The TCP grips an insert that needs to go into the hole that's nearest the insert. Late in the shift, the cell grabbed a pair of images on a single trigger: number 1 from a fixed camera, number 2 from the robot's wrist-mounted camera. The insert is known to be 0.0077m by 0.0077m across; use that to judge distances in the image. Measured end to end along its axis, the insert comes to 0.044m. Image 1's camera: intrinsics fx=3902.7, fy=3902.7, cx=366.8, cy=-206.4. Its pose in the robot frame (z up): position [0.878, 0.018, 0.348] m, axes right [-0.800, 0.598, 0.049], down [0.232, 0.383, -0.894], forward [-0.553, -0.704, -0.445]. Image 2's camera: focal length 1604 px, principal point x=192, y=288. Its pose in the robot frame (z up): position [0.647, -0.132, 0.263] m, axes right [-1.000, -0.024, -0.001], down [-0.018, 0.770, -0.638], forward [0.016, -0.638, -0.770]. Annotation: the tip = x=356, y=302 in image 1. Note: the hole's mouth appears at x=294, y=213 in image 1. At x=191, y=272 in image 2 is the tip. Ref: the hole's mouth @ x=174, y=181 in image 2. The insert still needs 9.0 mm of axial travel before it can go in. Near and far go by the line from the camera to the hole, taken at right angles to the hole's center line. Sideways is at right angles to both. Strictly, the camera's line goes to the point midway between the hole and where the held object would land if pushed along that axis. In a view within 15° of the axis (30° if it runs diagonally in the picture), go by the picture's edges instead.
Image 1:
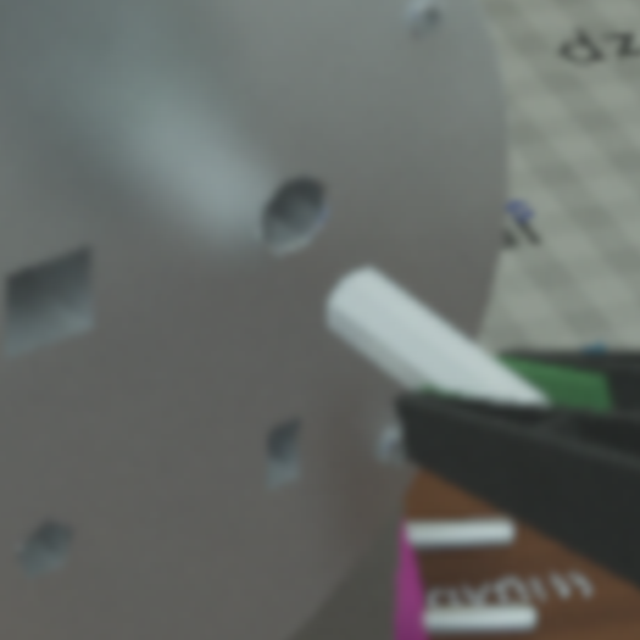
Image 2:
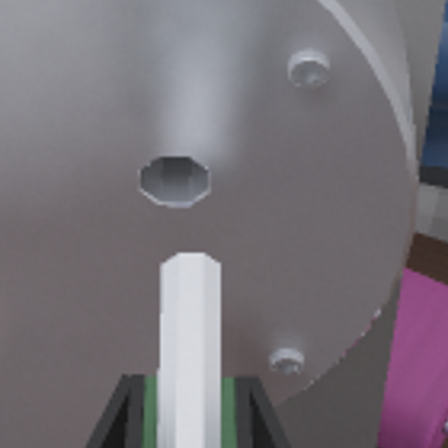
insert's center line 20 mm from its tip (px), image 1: x=469, y=387
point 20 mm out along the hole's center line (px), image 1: x=402, y=297
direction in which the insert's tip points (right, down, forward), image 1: [-0.61, -0.37, 0.70]
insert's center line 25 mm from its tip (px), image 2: x=189, y=429
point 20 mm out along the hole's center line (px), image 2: x=169, y=300
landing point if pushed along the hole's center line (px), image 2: x=193, y=221
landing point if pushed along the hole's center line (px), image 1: x=309, y=264
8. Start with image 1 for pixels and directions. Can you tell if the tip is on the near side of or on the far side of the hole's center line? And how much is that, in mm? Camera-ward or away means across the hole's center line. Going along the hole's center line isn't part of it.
far side, 7.3 mm
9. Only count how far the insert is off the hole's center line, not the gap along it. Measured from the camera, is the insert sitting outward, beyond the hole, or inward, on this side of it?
Outward
